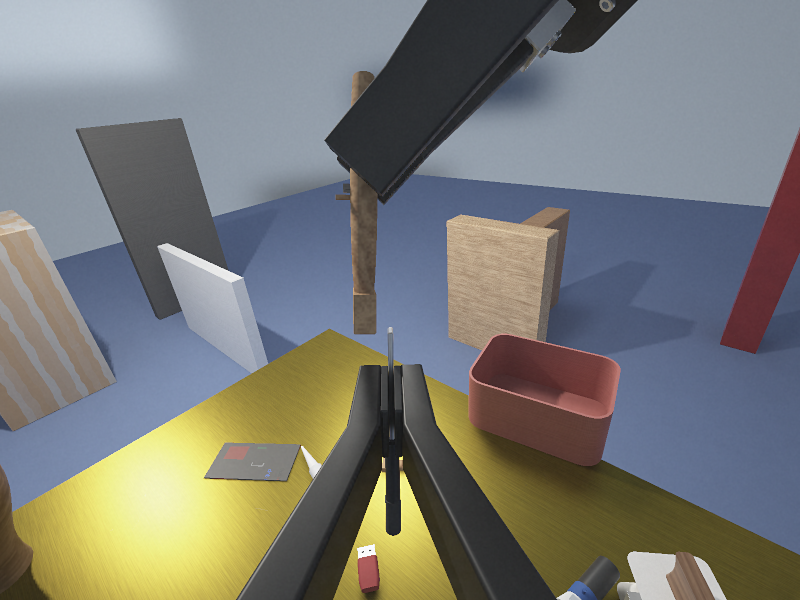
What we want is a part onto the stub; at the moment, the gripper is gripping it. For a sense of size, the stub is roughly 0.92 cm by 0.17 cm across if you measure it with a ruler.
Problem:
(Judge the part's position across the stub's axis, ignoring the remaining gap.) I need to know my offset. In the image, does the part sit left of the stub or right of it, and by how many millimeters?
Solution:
Left of it, 8.0 mm

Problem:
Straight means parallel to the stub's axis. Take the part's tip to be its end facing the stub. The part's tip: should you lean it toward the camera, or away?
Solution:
toward

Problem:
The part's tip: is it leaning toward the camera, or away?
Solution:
away
